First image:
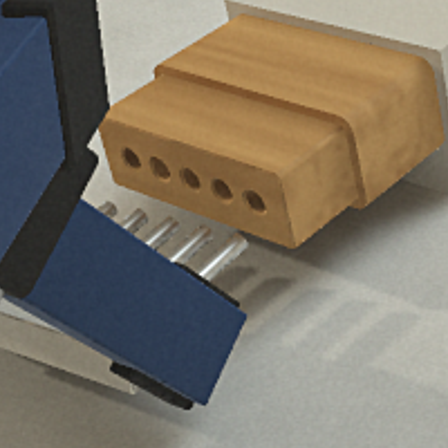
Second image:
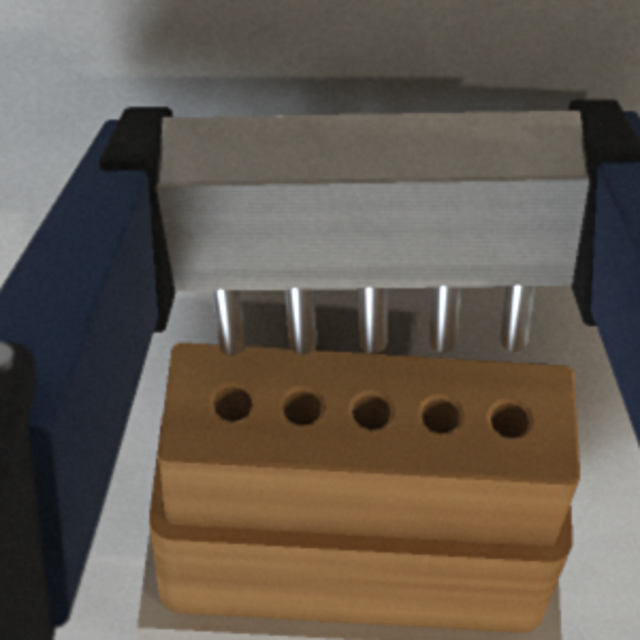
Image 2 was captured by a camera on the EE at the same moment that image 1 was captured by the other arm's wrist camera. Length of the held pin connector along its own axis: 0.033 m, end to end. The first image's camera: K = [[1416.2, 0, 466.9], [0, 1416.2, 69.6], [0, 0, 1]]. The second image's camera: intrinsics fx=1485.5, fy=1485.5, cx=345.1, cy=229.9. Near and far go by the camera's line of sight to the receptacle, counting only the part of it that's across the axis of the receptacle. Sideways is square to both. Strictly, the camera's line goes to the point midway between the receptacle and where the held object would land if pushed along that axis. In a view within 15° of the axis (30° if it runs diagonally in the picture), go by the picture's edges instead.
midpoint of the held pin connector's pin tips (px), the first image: (173, 223)
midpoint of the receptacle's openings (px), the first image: (190, 180)
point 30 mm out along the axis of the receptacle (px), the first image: (58, 272)
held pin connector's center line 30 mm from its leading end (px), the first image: (50, 330)
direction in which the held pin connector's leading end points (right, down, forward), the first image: [0.53, -0.51, 0.68]
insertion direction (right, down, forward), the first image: [0.59, -0.45, 0.67]
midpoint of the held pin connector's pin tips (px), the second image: (373, 342)
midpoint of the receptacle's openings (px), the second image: (371, 410)
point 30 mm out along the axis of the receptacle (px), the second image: (390, 261)
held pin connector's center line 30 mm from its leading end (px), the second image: (371, 167)
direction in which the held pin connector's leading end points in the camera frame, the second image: [0.02, 0.63, 0.78]
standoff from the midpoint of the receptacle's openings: 6.1 mm
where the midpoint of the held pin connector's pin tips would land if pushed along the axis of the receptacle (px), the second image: (369, 369)
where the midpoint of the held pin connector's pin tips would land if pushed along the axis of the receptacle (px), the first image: (198, 206)

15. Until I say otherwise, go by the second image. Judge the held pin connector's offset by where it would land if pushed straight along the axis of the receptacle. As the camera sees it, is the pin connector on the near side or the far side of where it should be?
the far side

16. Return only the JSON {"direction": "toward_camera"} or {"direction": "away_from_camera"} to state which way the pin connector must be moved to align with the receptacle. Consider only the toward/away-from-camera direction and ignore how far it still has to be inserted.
{"direction": "toward_camera"}

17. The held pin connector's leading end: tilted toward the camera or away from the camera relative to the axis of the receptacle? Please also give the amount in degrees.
toward, 2.4°

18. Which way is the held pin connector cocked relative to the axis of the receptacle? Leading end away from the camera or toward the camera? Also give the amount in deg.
toward, 2.4°

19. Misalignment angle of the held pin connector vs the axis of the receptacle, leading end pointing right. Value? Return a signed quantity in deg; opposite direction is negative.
+4.1

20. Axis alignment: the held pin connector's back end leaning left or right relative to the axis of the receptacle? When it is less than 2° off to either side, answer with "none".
left

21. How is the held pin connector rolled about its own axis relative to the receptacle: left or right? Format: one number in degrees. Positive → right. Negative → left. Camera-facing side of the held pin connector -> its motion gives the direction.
+2.6

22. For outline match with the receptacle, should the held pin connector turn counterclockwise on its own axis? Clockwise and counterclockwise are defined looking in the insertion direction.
no

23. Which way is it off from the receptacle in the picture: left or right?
Left

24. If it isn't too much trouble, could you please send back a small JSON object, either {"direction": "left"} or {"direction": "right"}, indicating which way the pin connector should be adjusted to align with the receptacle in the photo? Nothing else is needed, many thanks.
{"direction": "right"}

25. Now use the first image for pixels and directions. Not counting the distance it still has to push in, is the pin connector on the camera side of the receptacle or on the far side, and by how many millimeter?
On the far side, 2.9 mm.

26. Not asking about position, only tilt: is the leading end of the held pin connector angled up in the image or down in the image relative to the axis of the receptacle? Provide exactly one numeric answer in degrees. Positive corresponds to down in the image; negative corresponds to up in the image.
-4.5

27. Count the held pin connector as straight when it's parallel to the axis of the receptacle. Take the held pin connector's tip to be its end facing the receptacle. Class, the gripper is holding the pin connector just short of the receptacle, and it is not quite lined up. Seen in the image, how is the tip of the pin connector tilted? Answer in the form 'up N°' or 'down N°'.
up 4.5°
